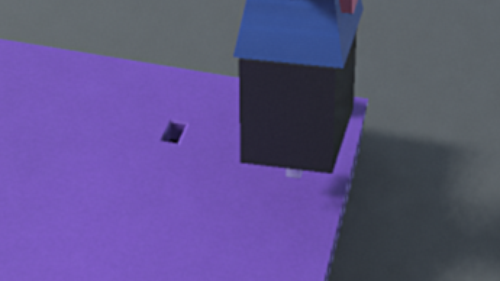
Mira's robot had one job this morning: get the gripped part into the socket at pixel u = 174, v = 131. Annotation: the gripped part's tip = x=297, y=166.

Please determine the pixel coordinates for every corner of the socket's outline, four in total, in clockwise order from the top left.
x=171, y=120, x=186, y=123, x=177, y=142, x=162, y=140
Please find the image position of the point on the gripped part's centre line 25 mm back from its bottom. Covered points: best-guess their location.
x=299, y=22
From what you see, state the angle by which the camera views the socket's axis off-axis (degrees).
60 degrees
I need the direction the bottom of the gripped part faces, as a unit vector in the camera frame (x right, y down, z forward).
[0.07, 0.79, 0.61]
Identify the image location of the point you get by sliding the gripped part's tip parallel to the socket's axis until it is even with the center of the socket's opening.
x=295, y=185
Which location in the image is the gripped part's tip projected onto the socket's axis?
x=176, y=113
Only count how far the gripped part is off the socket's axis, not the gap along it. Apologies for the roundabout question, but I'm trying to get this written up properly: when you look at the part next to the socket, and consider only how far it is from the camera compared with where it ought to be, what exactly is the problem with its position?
It's too close to the camera
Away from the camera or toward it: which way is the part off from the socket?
toward
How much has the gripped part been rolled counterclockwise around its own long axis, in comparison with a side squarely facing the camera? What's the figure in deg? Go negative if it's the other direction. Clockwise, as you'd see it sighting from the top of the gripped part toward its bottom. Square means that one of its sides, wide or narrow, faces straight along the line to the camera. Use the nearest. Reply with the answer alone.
-11
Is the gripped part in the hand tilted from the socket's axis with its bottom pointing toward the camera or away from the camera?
away
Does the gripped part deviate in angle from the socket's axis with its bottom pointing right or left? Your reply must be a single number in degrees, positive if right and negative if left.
6
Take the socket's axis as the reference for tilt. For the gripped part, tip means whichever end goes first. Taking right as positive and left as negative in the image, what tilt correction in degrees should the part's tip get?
-6°
